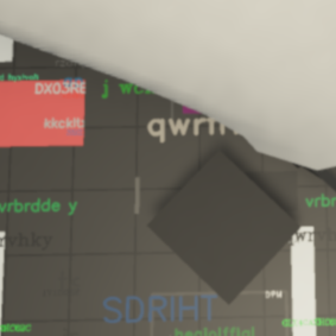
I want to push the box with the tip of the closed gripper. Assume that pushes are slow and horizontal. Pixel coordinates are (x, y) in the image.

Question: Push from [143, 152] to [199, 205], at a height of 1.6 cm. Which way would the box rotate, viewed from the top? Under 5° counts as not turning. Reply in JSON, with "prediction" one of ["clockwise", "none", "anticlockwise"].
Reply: {"prediction": "none"}
